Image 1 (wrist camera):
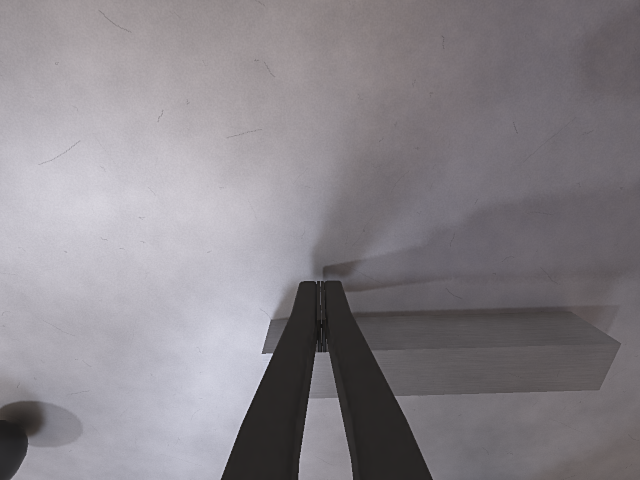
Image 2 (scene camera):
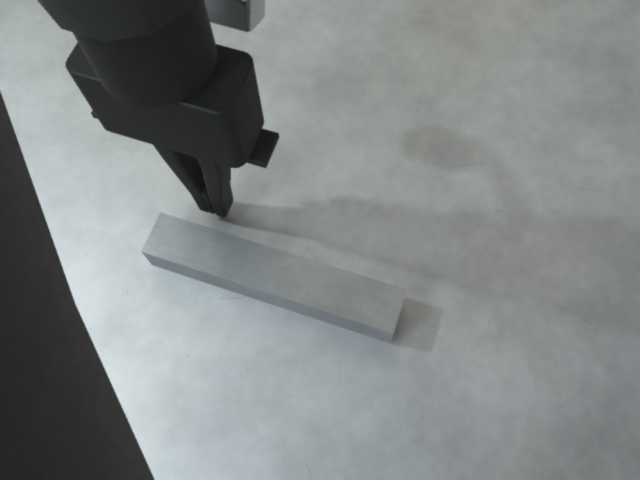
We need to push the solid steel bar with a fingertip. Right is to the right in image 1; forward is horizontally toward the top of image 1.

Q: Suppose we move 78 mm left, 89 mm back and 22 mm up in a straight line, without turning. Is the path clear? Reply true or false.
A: false
